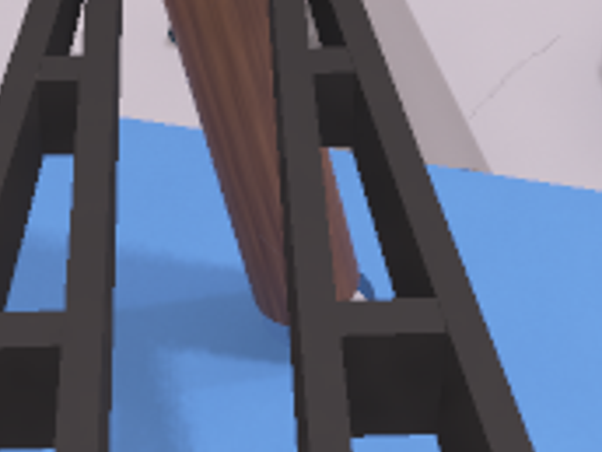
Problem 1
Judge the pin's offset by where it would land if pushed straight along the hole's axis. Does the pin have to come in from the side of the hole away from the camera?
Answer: No

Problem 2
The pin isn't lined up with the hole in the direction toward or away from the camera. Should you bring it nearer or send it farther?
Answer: Farther

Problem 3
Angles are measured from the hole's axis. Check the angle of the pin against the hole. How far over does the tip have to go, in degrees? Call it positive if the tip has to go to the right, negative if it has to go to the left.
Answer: -8°

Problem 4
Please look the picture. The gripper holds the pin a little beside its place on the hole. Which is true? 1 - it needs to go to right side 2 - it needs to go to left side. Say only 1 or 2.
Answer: 1
